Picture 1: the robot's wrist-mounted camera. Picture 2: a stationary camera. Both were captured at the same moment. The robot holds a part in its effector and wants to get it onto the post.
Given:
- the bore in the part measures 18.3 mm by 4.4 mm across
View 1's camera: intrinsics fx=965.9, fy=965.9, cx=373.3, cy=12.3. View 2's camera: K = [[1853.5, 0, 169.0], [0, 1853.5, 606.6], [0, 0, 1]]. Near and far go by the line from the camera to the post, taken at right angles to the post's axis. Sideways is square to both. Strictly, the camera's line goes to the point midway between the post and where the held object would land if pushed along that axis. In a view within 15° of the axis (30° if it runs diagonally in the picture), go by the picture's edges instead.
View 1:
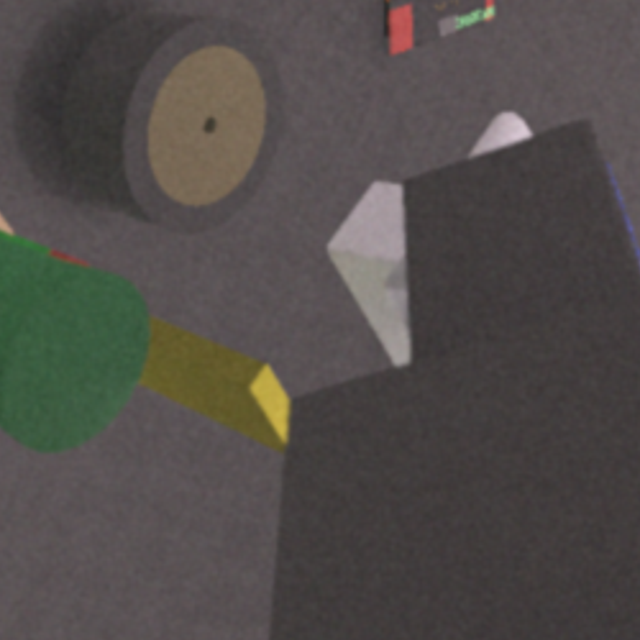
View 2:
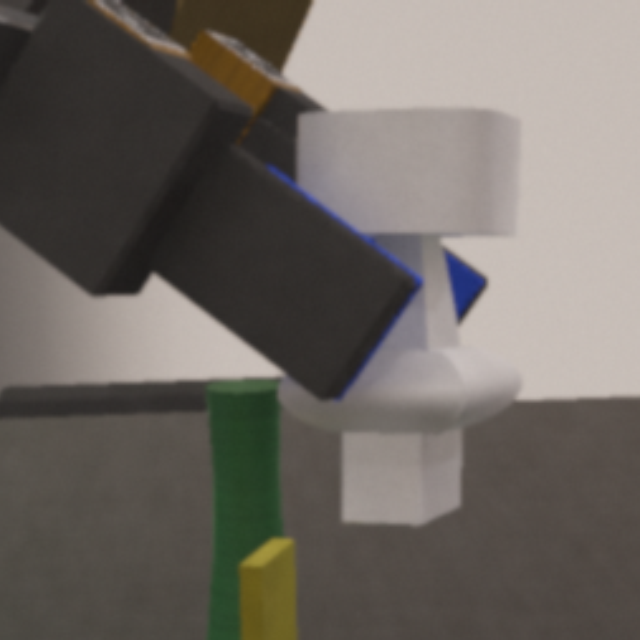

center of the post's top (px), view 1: [281, 413]
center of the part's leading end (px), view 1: [388, 278]
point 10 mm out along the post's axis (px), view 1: [337, 438]
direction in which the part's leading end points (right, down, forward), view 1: [-0.76, 0.00, 0.65]
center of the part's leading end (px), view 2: [402, 514]
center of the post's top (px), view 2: [267, 552]
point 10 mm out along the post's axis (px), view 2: [266, 494]
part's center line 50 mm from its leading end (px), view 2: [409, 209]
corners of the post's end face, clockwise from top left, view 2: [239, 565], [273, 538], [294, 539], [261, 566]
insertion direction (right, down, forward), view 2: [0.04, 0.96, 0.29]
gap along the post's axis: 6.5 mm
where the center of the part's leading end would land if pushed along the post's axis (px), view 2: [402, 551]
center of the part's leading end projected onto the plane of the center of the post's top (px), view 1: [353, 267]

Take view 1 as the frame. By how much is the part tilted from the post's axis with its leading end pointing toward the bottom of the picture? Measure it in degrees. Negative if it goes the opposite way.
3

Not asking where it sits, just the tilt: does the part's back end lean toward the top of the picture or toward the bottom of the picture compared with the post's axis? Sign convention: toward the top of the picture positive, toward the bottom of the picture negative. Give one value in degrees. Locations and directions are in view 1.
3

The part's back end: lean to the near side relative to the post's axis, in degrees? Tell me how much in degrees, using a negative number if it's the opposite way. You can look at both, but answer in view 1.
7

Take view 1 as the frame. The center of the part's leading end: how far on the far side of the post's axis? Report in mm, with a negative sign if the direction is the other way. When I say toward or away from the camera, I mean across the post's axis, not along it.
4.7

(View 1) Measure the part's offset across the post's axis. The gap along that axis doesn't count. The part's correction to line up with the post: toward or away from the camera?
Toward

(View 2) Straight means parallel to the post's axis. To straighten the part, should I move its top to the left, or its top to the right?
Top to the left

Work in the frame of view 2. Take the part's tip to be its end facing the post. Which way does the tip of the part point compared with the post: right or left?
Left
